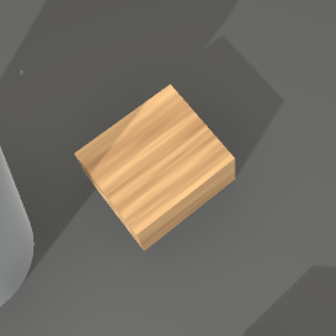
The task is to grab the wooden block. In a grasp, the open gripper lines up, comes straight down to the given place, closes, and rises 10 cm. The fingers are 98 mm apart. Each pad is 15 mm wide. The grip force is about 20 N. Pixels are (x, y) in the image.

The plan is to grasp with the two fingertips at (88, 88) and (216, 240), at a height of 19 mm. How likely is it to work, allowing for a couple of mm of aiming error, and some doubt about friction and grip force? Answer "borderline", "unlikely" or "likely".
likely
